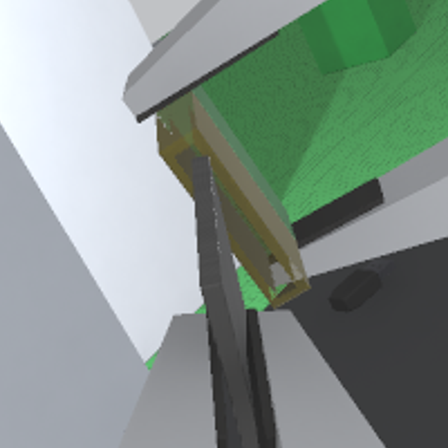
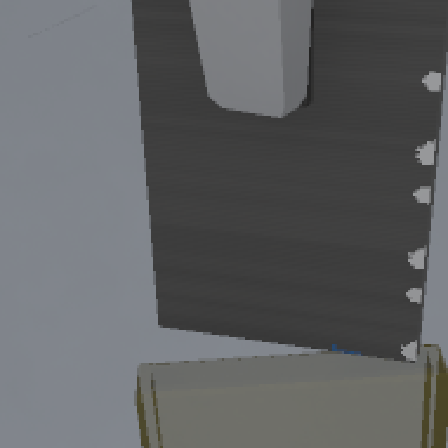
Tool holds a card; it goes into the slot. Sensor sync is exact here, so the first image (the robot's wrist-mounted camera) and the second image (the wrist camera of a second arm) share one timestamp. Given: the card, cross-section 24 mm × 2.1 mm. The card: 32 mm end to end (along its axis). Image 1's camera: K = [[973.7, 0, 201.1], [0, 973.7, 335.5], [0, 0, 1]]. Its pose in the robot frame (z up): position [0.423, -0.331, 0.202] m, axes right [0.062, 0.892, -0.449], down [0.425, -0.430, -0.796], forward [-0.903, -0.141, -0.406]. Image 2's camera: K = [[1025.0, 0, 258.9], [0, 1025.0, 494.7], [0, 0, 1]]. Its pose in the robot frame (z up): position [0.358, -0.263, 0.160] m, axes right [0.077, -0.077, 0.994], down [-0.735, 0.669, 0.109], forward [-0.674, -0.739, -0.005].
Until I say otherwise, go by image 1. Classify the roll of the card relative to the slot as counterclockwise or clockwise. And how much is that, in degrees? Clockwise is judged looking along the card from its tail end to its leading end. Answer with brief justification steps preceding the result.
Across its leading end, its midline runs from (213, 244) to (229, 240)
Matched to the slot, that would run from (214, 246) to (228, 238)
So it's rolled about 20° clockwise
=> Clockwise, 20°

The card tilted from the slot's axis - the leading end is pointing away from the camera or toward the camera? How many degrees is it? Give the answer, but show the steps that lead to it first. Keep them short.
If it were straight, the card would be seen about 28° from end-on
It's seen about 27° from end-on
Its tail end leans 28 - 27 = 1° toward the camera, so its leading end points away from the camera
=> Away, 1°

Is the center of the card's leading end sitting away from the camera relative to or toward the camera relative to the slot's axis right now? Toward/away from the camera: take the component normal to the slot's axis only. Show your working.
Image 1: leading end at (221, 242), slot at (238, 225)
Image 2: leading end at (286, 340), slot at (290, 368)
Let g be the gap along the axis, d the offset away from image 1's camera, and s the offset to the right in image 1
s ≈ -2.5 mm
In image 1 it looks 1.7 mm out along the axis: 0.46 g + 0.89 d + 0.02 s = 1.7
In image 2 it looks 2.5 mm out along the axis: 0.86 g + 0.18 d - 0.49 s = 2.5
Solving: g = 1.2 mm, d = 1.3 mm
=> Away

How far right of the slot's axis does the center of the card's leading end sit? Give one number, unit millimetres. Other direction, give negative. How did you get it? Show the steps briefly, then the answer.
Leading end at (221, 242), slot at (238, 225)
Gap along the axis ≈ 1.3 mm
Pushed straight in, it lands at (220, 237)
Its miss has a component of 19.7 px left
Scale that way ≈ 7.81 px/mm
Offset = 19.7 / 7.81 = 2.5 mm
=> -2.5

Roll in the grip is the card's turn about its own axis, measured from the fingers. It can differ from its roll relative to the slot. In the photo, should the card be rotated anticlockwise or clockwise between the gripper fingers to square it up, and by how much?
It should be rotated 12° clockwise between the fingers.

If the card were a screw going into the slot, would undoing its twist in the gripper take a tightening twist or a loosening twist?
It would take a tightening twist of 12 degrees.

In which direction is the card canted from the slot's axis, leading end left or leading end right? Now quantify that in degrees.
Right, 1°

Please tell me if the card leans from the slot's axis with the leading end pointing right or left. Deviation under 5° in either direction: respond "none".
none

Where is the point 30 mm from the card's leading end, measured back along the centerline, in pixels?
(236, 375)

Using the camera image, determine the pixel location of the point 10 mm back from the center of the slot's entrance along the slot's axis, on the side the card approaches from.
(245, 263)

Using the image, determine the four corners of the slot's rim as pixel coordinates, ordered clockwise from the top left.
(173, 156), (193, 143), (296, 287), (278, 298)

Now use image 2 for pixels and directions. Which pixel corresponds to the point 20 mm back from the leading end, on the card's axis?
(286, 114)

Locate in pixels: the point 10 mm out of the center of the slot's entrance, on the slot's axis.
(287, 264)

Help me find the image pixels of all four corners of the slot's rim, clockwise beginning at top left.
(152, 368), (426, 350), (432, 367), (151, 386)

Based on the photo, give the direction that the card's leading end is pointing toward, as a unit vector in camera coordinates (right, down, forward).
[0.01, 0.79, 0.61]

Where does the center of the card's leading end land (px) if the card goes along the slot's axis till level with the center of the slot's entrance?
(286, 352)

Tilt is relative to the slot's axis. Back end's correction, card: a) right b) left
b

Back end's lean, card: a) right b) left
a
